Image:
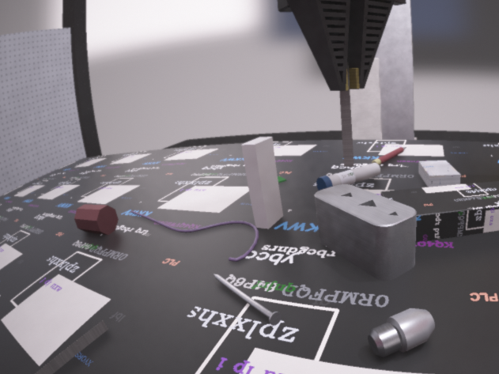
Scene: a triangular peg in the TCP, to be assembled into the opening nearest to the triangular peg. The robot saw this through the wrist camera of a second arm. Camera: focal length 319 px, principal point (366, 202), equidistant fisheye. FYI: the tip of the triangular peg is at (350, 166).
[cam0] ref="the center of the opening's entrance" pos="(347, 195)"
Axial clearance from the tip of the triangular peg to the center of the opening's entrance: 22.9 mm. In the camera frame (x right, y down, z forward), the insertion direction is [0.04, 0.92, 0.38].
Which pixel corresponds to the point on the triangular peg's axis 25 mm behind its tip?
(348, 134)
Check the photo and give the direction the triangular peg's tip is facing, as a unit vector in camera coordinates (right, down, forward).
[0.05, 0.96, 0.29]
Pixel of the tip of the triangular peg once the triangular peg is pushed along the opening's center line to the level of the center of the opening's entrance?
(352, 193)
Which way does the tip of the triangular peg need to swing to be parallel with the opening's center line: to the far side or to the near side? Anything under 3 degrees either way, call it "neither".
Far side
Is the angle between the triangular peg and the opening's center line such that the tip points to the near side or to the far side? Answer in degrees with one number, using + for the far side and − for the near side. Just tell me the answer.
-6
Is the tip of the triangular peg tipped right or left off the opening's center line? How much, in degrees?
0 degrees
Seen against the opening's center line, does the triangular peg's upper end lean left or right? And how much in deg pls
0 degrees
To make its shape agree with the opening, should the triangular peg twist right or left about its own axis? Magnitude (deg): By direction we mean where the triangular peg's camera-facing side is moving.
Unclear from this view: somewhere between 12 degrees left and 31 degrees right. A closer look or another angle would help.
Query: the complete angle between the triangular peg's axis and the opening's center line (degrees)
6
